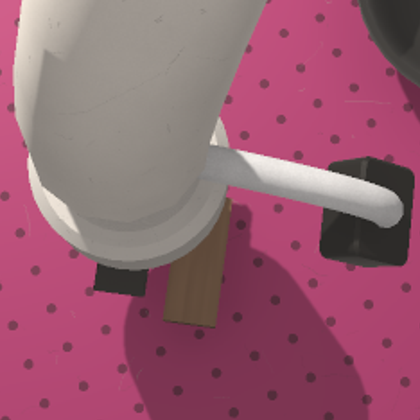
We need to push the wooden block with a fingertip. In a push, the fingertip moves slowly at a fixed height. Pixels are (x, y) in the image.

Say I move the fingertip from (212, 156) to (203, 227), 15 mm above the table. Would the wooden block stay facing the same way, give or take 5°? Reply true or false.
true
